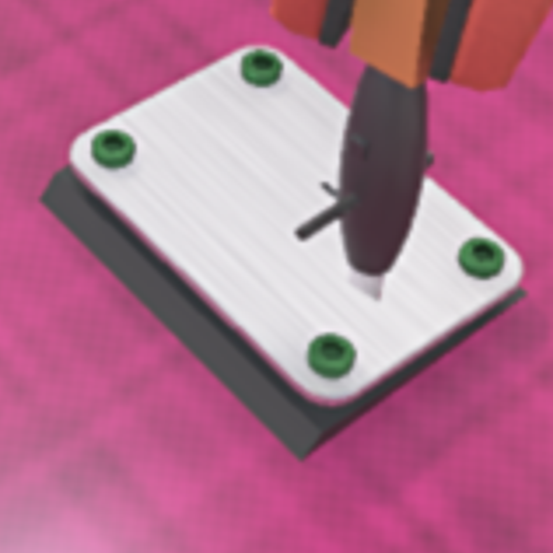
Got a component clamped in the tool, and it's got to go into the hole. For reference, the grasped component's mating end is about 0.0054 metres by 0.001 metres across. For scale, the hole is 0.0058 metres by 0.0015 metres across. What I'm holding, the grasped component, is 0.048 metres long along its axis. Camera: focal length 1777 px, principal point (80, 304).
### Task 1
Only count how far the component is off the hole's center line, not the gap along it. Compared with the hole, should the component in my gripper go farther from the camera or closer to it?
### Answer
It should go farther from the camera.

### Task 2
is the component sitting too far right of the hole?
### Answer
yes

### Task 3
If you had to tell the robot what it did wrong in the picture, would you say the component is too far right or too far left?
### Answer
I'd say it's too far right.

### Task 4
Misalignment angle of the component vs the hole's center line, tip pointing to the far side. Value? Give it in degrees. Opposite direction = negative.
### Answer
-6.9

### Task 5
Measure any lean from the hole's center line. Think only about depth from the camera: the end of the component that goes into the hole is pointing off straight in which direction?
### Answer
Toward the camera

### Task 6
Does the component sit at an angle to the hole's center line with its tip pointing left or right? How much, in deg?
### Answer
right, 5.8°

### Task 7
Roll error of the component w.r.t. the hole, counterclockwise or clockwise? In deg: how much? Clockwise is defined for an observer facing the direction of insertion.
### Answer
Unclear from this view: somewhere between 12.0° clockwise and 17.0° counterclockwise. A closer look or another angle would help.

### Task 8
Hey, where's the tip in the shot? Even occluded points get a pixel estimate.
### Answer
(365, 291)

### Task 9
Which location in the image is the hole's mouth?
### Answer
(335, 194)

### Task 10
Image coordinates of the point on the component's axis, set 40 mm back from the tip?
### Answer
(401, 24)

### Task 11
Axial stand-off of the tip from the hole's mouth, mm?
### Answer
7.7 mm

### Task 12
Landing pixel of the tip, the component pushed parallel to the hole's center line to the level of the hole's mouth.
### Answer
(355, 328)

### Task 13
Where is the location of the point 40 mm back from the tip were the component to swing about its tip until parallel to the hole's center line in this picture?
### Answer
(431, 58)

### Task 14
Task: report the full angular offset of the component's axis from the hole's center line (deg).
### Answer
9.1°
